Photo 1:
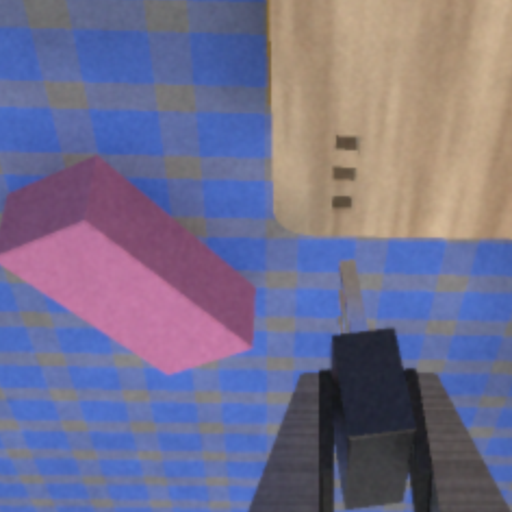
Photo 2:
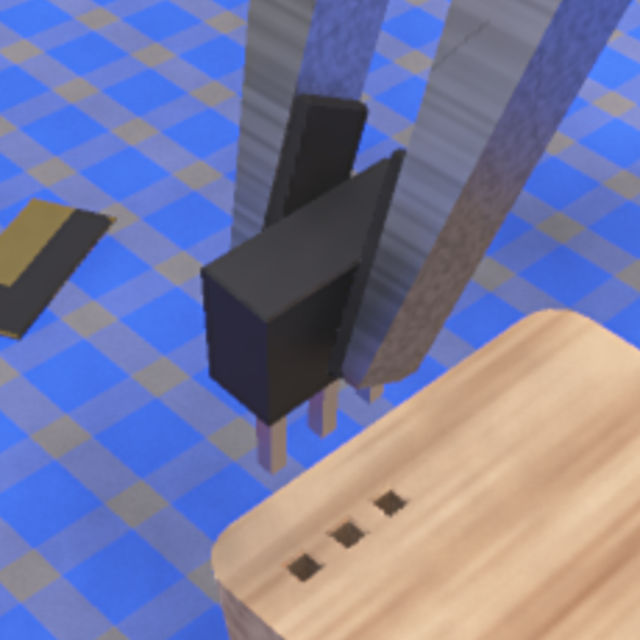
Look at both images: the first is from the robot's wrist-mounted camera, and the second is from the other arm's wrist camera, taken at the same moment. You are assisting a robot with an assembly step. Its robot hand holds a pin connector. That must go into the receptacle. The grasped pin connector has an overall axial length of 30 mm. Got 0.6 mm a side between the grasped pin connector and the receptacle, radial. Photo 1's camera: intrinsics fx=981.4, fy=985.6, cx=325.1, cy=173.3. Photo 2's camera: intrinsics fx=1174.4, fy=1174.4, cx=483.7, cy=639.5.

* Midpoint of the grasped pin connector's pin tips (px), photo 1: [345, 293]
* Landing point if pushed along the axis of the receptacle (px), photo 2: [333, 543]
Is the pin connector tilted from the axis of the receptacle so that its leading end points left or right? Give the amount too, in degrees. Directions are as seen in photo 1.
Left, 8°
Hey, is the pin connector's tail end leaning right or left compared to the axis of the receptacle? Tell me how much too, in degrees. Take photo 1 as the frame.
Right, 8°
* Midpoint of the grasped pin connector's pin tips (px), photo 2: [322, 428]
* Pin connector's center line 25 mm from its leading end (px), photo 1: [372, 440]
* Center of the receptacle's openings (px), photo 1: [344, 175]
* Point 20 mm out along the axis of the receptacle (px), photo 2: [339, 427]
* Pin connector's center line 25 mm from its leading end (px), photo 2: [328, 270]
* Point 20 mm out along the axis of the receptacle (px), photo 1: [346, 274]
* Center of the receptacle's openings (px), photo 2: [348, 532]
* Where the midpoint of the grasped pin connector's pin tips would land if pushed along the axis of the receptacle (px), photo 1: [343, 185]
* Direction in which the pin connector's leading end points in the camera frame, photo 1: [-0.14, -0.77, 0.63]
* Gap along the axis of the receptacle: 2.2 cm
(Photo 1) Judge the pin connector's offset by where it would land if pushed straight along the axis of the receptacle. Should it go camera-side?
Yes.
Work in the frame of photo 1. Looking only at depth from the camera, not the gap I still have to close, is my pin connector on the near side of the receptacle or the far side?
It's on the far side.
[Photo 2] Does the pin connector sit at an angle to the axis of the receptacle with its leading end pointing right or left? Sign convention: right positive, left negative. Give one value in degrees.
-5
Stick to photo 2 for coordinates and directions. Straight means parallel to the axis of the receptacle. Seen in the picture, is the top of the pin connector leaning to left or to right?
right
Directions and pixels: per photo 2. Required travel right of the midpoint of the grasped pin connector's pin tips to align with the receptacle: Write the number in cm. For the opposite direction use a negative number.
0.2
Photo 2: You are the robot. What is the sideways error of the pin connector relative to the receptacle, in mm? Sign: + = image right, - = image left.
-2 mm
